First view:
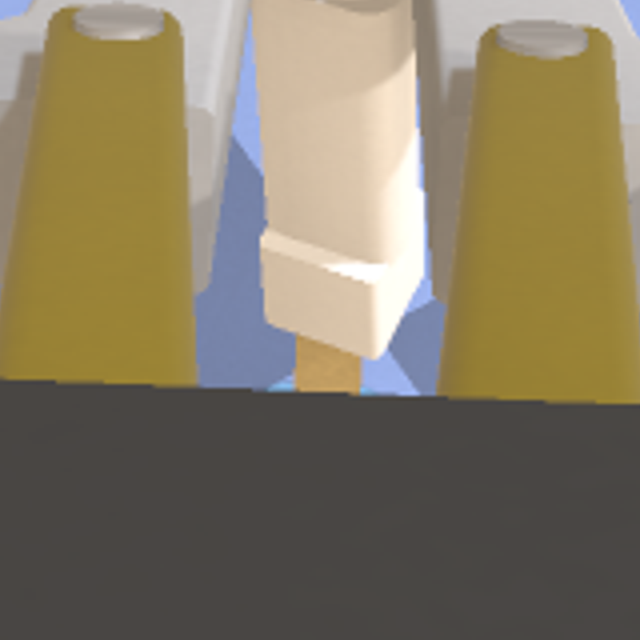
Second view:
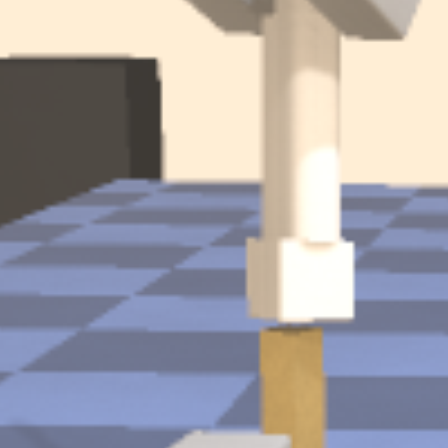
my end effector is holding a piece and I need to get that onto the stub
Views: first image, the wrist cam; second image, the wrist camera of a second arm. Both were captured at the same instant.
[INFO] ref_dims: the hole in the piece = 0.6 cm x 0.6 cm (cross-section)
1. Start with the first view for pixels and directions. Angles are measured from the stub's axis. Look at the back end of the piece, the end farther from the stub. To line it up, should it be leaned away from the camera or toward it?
Toward it
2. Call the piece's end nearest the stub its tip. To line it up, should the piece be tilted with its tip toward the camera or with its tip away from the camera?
Tilt it 6° with its tip away from the camera.
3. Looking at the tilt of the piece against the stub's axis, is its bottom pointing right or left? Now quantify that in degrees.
right, 3 degrees
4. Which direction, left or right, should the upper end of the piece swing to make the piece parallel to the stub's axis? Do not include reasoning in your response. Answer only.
right
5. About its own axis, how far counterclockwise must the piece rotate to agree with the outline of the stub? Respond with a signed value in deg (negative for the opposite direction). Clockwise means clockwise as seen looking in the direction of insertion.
22
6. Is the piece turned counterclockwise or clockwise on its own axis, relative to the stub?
clockwise
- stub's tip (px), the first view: (330, 309)
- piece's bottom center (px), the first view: (345, 297)
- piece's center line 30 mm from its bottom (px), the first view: (334, 39)
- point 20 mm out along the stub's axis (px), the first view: (337, 167)
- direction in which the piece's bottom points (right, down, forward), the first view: [0.03, 0.75, 0.66]
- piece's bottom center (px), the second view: (300, 319)
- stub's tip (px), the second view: (291, 328)
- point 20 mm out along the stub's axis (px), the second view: (287, 169)
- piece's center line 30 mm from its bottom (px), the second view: (300, 77)
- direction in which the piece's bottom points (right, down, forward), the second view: [-0.02, 0.99, 0.12]
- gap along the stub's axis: 0.13 cm
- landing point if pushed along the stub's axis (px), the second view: (300, 329)
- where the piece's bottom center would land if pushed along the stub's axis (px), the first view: (345, 305)
